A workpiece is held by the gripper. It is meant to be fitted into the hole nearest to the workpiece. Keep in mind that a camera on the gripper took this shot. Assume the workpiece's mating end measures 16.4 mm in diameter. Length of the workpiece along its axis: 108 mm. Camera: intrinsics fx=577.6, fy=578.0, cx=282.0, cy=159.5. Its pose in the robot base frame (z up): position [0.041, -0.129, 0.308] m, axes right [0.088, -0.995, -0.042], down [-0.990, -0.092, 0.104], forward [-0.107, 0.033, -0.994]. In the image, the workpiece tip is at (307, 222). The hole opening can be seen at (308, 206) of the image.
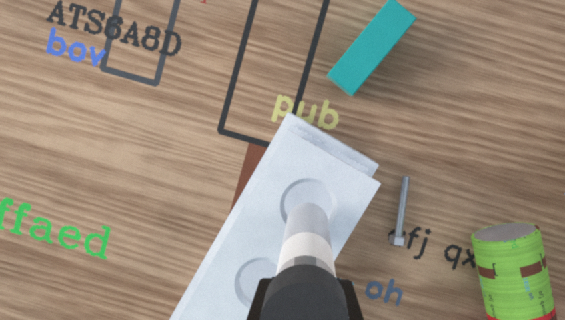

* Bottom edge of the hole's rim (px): (308, 230)
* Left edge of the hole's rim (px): (284, 206)
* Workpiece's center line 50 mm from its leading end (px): (306, 255)
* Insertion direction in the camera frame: [0.04, -0.10, 0.99]
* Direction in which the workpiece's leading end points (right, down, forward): [0.05, -0.10, 0.99]
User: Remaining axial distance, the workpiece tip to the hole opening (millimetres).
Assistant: Can't tell exactly from nearly end-on: about 0 to 10 mm. A look from the side would help.
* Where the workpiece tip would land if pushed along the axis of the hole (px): (307, 218)
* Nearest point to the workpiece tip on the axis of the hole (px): (308, 209)
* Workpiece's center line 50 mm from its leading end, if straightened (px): (307, 255)
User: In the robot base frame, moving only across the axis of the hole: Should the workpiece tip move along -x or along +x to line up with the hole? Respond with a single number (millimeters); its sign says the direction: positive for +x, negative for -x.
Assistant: +5.1
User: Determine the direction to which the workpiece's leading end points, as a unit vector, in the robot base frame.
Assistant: [0.00, -0.01, -1.00]
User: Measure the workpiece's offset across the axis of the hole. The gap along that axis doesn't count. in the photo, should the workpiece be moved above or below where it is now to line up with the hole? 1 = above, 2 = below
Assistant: 1
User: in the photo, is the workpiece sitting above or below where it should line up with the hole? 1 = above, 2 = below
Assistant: 2
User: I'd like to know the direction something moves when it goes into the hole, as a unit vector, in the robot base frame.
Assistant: [0.00, 0.00, -1.00]
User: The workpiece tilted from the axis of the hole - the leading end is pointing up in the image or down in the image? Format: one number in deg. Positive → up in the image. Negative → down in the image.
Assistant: 0
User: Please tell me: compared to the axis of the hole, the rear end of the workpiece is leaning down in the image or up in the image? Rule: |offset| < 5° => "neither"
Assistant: neither
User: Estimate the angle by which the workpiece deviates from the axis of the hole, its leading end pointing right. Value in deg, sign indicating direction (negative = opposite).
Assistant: 0
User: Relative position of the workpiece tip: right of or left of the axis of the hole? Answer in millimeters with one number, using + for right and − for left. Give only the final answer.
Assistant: -0.3
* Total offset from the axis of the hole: 5.1 mm
